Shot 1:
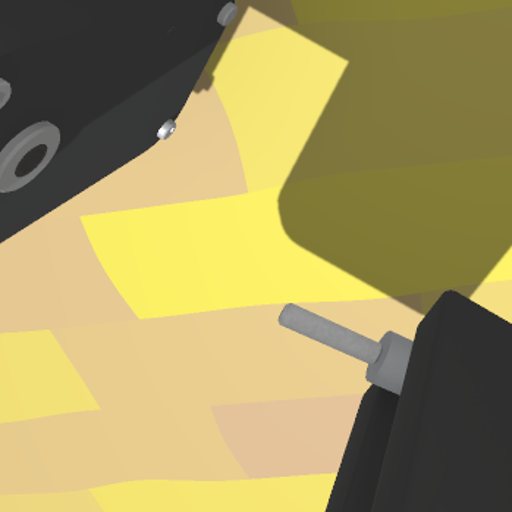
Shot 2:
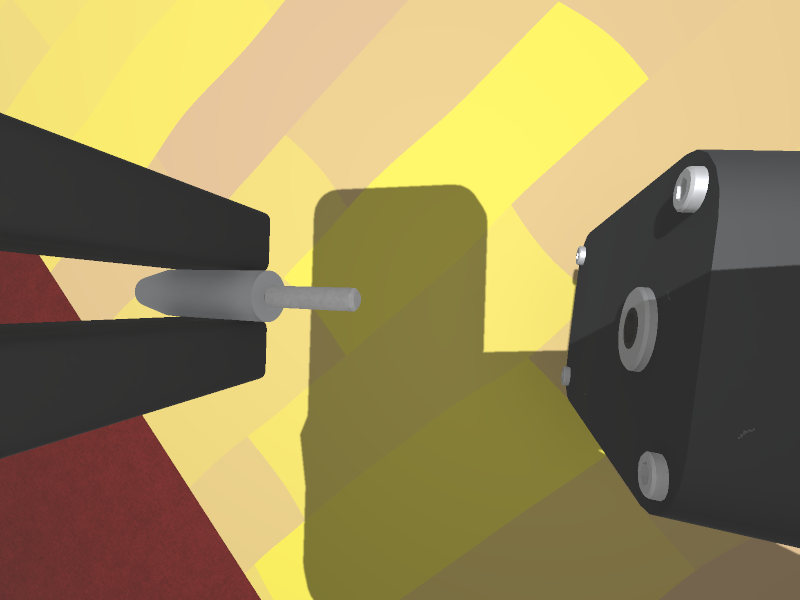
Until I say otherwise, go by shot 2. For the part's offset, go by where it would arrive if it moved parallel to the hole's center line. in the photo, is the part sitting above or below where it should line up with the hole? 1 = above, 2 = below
2

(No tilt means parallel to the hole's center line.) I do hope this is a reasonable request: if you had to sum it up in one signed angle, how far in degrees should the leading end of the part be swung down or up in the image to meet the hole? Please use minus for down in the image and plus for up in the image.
-4°

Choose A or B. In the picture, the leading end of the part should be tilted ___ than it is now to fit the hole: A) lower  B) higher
A

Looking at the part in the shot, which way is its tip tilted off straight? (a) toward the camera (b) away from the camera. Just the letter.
a
